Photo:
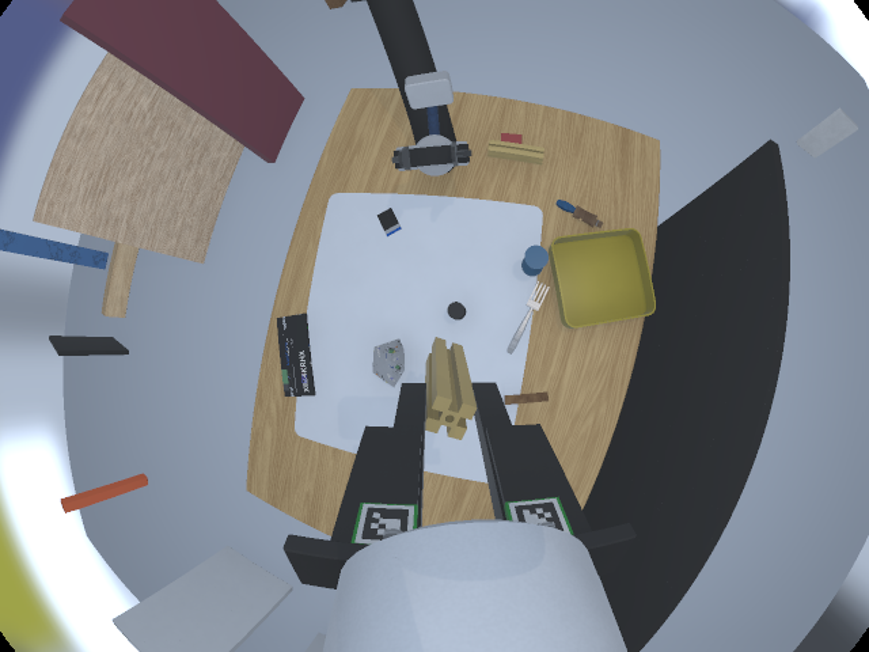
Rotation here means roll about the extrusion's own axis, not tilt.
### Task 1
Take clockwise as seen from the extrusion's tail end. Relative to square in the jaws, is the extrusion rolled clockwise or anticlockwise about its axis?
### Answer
clockwise
